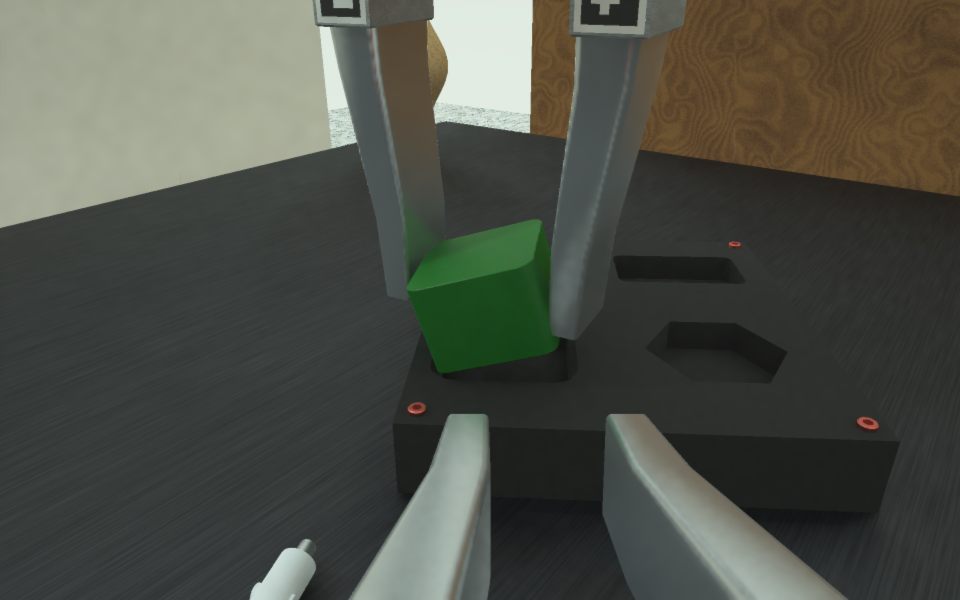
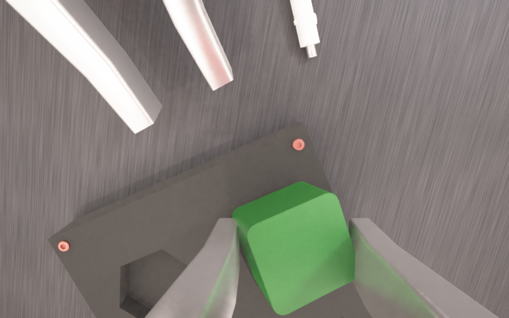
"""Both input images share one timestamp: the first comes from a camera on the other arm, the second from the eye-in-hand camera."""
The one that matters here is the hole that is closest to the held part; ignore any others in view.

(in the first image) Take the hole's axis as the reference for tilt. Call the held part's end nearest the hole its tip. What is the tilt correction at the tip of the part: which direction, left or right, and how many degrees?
Left, 17°
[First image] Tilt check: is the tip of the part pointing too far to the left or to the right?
right
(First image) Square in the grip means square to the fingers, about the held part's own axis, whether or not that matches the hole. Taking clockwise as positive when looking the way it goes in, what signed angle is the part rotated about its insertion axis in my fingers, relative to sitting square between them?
-20°
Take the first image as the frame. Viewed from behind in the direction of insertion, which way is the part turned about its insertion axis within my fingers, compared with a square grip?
Anticlockwise
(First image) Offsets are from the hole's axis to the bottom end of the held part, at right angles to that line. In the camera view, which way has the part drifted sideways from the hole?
To the left
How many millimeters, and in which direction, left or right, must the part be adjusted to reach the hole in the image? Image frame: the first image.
0.8 mm, right
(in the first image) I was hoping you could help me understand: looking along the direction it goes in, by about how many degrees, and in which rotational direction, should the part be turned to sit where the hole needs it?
5° counterclockwise
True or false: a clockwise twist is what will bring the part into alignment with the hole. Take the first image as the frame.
False
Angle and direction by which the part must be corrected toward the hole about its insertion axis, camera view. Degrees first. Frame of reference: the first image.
5° counterclockwise
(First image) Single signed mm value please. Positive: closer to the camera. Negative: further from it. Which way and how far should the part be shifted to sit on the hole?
-7.1
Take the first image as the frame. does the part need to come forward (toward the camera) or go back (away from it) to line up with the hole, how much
back, 7.1 mm
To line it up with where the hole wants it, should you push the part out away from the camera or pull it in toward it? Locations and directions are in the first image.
Push out
